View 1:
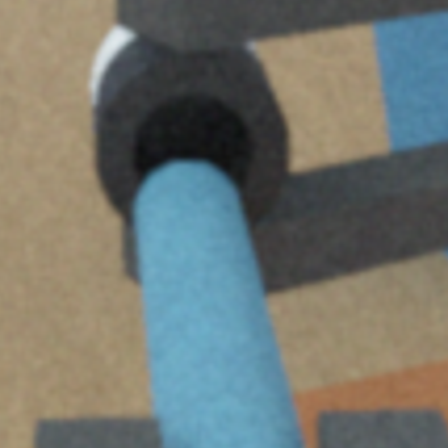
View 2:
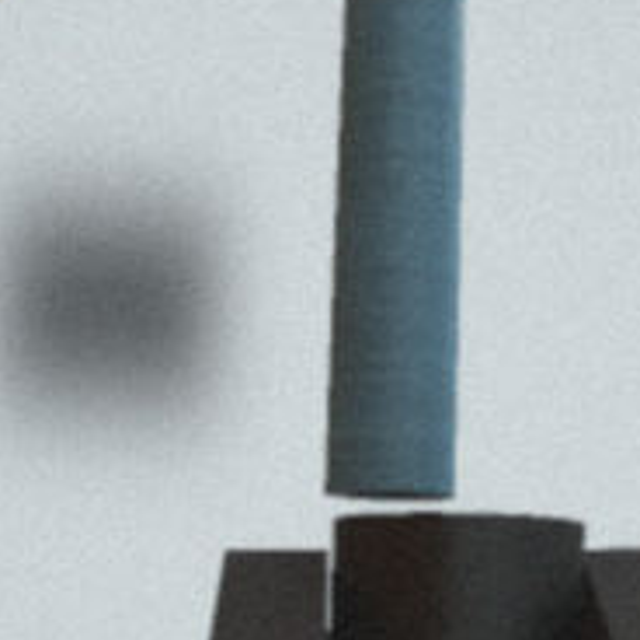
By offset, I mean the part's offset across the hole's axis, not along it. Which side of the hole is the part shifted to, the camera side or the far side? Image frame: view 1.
The far side, 7.4 mm.
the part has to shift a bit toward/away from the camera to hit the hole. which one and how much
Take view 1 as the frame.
toward, 7.4 mm
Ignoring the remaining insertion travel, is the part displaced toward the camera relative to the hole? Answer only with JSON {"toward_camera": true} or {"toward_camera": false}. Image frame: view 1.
{"toward_camera": false}
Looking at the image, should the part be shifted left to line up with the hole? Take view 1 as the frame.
No
